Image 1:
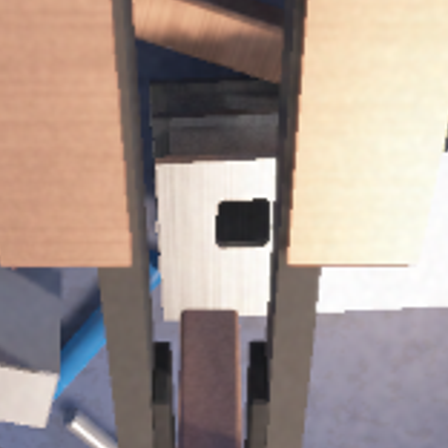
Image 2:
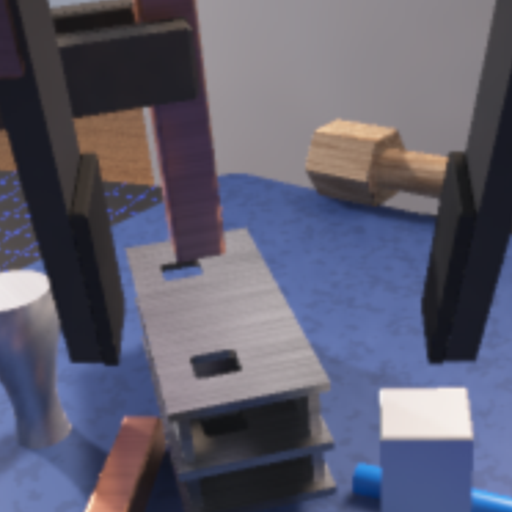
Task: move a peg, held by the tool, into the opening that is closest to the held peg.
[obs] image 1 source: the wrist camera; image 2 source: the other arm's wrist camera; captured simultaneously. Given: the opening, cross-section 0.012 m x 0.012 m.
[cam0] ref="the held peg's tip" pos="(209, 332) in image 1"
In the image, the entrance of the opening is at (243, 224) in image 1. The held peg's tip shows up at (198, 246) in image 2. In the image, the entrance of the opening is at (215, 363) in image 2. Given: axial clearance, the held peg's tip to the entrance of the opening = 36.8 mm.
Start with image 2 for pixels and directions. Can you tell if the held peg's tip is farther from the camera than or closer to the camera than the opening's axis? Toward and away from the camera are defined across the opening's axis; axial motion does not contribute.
closer
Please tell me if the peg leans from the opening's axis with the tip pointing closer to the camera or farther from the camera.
farther
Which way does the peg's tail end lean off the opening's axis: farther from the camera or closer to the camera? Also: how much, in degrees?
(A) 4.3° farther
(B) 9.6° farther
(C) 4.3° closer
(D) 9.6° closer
C
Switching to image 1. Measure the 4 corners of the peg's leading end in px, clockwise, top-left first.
(179, 309), (238, 309), (237, 355), (181, 355)
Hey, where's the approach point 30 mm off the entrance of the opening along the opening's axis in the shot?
(258, 313)
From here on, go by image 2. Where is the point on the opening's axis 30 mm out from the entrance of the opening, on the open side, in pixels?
(200, 255)
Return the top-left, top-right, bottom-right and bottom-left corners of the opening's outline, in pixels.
(188, 356), (234, 347), (243, 371), (195, 380)
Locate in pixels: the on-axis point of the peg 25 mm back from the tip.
(183, 139)
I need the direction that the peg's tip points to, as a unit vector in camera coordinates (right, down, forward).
[0.08, 0.79, 0.61]
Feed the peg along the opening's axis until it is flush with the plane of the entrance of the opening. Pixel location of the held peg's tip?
(217, 385)
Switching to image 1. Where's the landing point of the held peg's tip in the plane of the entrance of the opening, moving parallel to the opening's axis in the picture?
(196, 220)
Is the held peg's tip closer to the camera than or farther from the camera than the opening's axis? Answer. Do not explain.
closer
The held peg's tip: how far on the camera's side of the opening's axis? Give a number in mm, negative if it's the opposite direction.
3
